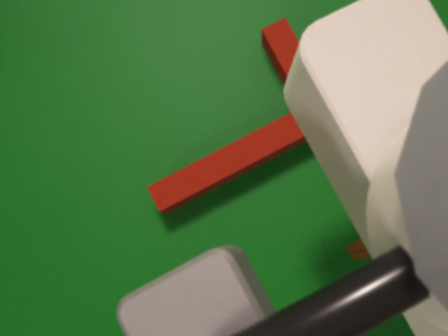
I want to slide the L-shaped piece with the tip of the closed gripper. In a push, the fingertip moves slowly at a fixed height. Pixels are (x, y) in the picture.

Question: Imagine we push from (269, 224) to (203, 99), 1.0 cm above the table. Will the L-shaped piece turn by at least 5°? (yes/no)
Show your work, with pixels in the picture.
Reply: In the picture, it goes mostly up.
The center of mass is at (259, 128).
The push's line passes left of the center of mass.
Pushing up, left of the center of mass, turns it clockwise.
Answer: yes
